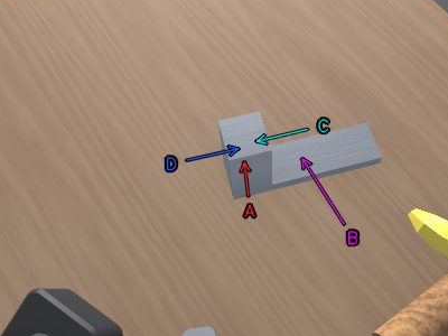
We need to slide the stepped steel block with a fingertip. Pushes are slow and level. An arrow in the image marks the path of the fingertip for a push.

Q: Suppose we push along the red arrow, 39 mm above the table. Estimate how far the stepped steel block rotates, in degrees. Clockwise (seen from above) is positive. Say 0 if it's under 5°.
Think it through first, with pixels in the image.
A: The push goes from [248, 196] to [244, 162].
In the image, it goes mostly up.
The center of mass is at [269, 156]. Projected to the push's height, it's at [269, 148].
The push's line passes left of the center of mass.
Pushing up, left of the center of mass, turns it clockwise.
Answer: 16
